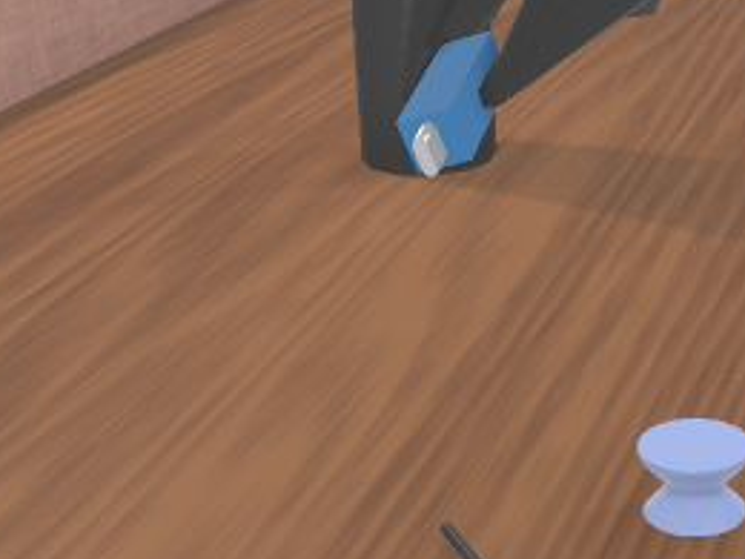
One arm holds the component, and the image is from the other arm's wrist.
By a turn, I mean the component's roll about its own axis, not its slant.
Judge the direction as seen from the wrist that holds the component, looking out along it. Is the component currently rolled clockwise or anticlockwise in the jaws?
Clockwise

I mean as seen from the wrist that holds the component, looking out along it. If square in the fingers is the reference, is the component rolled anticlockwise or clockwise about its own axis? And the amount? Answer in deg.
13 degrees clockwise
